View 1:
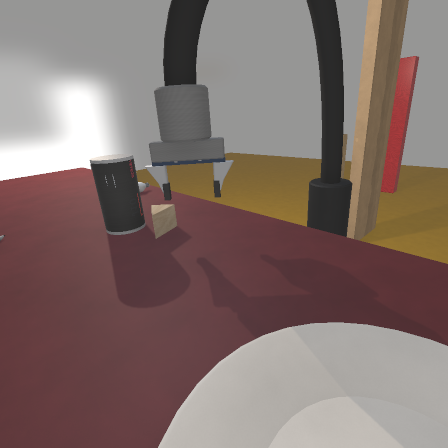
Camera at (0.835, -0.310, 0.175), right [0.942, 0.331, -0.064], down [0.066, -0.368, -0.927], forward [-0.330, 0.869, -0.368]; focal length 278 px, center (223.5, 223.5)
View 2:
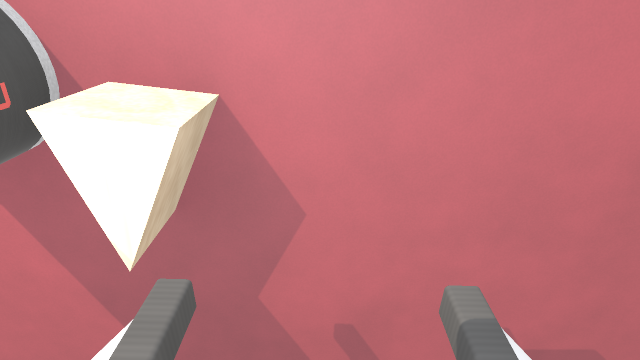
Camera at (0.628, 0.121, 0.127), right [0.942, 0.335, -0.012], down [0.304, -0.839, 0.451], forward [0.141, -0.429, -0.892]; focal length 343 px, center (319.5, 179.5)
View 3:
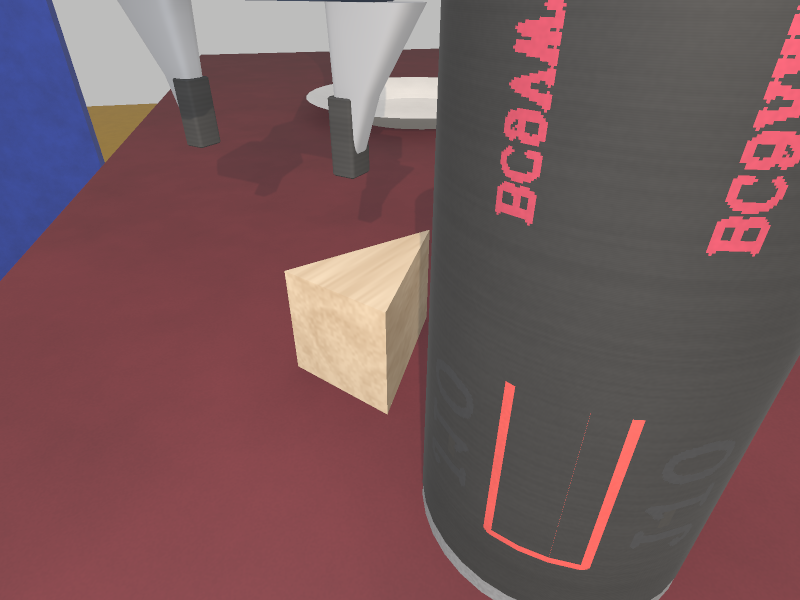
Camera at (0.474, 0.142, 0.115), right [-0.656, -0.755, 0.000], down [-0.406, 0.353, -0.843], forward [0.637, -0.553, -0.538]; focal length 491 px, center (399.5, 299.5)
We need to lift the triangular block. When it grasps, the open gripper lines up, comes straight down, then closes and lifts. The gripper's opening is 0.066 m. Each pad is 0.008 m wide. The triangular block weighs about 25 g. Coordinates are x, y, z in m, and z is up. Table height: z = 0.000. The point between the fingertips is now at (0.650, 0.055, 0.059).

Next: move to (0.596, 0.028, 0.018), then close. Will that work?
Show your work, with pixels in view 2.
Open fingertips: (79, 225) and (250, 229)
Their height above the table: 0.018 m
Way in: clear.
The fingers overlap it by 0.021 m from their tips.
Width at the pads: 0.004 m
Once gripped, the pads press on it about 20° from head-on.
Weight: about 25 g
Center of mass: (145, 152), 0.032 m horizontally from the middle of where it's gripped
The pads can hold that.
Answer: Yes

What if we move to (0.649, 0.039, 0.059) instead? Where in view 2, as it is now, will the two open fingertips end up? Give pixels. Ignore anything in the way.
(183, 331) and (412, 337)
